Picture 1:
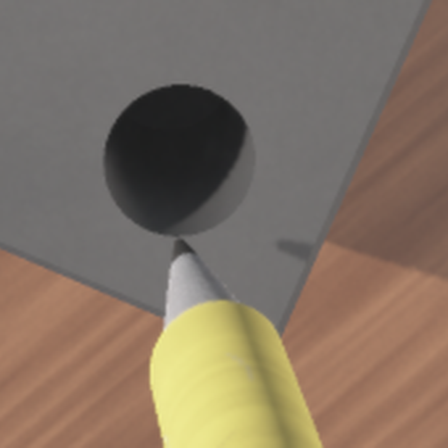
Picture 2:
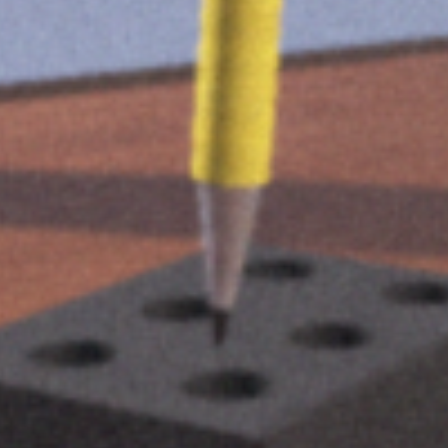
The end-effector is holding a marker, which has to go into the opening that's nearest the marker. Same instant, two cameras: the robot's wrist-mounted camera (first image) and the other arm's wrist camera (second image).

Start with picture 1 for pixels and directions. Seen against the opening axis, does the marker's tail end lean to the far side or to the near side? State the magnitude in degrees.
1 degree to the far side

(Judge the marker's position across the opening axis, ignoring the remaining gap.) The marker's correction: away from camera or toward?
Toward the camera.

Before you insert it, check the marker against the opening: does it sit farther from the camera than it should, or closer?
Farther

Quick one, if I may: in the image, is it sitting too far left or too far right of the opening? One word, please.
left

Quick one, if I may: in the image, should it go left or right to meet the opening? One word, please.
right
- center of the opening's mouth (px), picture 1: (179, 160)
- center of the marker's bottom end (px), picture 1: (179, 243)
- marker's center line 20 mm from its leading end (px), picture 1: (205, 327)
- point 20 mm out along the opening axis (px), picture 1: (187, 231)
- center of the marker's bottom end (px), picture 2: (218, 346)
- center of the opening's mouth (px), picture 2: (227, 385)
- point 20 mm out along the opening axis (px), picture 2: (225, 269)
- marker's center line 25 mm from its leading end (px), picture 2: (229, 197)
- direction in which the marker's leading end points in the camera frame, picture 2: [-0.06, 0.92, 0.38]
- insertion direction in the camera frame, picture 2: [0.02, 0.93, 0.36]
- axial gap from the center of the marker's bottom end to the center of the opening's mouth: 0.85 cm
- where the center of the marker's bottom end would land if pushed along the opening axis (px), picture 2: (219, 395)
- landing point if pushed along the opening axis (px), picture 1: (176, 213)
